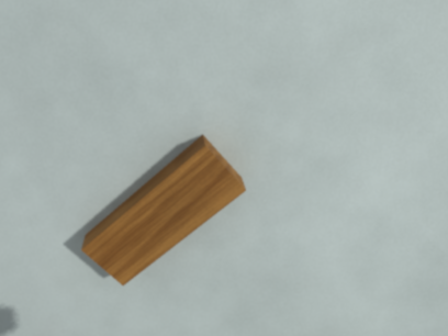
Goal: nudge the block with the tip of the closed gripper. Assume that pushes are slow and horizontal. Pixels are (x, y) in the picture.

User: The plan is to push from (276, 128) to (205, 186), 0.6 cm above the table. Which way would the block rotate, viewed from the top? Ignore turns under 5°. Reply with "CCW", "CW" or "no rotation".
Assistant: no rotation
